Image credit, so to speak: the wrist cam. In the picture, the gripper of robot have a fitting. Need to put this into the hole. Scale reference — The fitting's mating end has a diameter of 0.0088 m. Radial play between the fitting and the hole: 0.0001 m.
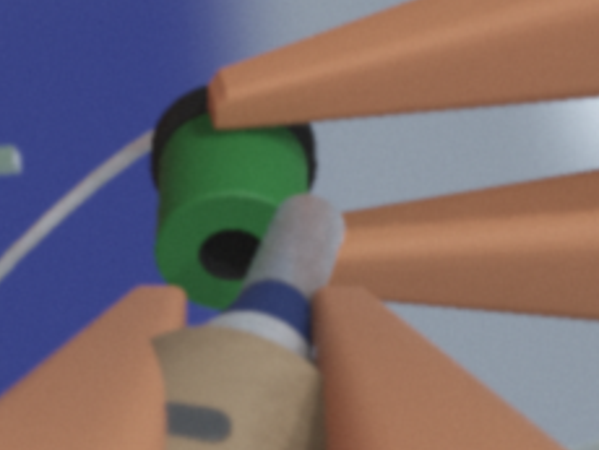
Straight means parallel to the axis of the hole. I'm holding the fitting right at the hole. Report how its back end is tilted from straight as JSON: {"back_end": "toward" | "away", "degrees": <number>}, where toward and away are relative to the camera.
{"back_end": "toward", "degrees": 10}

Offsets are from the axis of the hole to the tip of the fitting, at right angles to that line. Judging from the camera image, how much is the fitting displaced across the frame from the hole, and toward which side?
9.7 mm toward the right

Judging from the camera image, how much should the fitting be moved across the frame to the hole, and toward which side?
9.7 mm toward the left

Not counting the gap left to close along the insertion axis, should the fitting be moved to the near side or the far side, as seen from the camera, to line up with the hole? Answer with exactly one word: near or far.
far

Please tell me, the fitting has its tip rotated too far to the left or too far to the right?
Too far to the right.

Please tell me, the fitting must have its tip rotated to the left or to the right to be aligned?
To the left.
